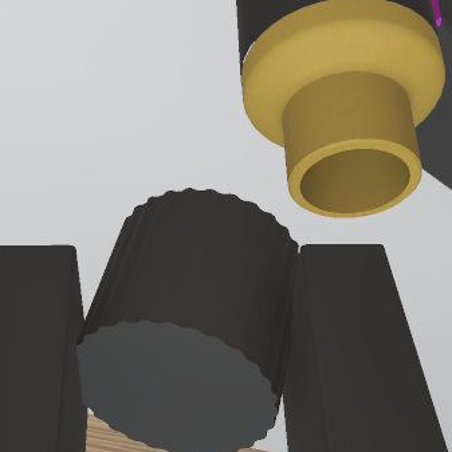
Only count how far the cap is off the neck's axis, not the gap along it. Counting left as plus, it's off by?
16.7 mm
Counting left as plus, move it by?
-16.7 mm
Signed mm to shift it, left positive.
-16.7 mm
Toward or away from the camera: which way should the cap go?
Toward the camera
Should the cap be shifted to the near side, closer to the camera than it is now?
Yes
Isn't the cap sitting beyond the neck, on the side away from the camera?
Yes
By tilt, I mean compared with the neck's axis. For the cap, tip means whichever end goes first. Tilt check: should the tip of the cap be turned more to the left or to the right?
left
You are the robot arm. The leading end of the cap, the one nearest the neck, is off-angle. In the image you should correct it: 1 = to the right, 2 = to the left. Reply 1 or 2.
2
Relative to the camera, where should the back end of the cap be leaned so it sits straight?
Away from the camera
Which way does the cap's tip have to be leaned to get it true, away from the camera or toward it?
Toward
